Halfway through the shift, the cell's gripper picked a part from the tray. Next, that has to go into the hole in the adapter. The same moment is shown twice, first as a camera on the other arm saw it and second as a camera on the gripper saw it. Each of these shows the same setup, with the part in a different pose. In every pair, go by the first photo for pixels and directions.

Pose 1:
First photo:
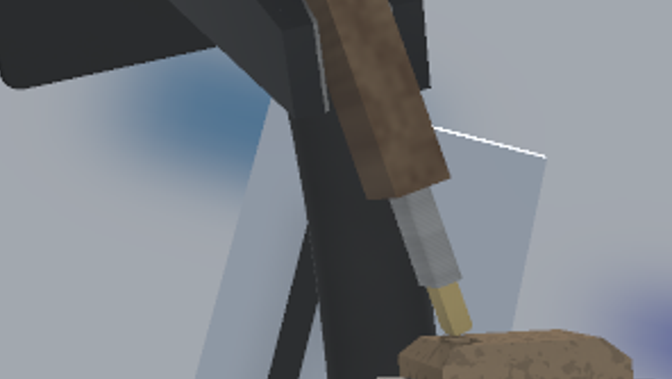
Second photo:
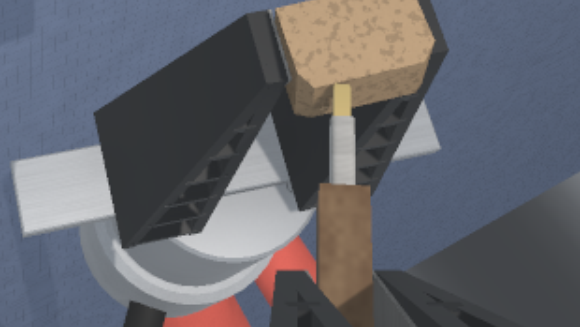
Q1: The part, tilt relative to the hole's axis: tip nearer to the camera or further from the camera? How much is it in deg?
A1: further, 7 degrees
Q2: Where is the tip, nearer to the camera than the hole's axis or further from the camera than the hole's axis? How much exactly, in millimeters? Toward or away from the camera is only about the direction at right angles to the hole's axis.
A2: further, 5.8 mm
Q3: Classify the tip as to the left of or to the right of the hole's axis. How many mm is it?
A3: left, 0.7 mm
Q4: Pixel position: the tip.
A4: (458, 331)

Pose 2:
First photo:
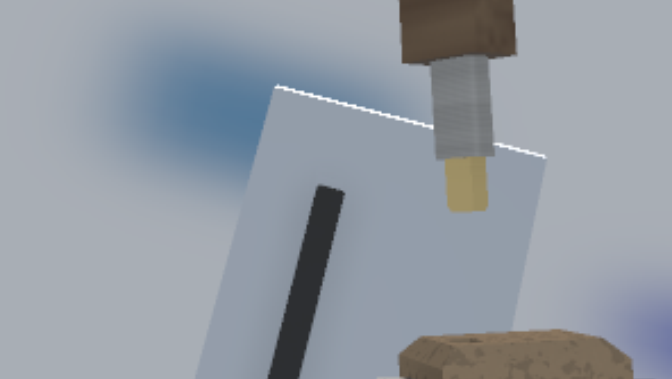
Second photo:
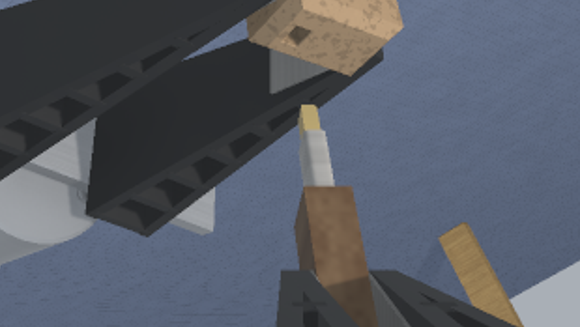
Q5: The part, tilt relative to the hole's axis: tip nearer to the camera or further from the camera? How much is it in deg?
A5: 0 degrees
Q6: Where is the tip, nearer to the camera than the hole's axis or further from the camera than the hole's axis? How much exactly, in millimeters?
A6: nearer, 1.2 mm
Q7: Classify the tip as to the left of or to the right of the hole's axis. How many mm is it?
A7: right, 1.5 mm
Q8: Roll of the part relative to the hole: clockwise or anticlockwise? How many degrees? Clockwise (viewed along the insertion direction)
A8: anticlockwise, 27 degrees
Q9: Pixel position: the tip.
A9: (468, 211)
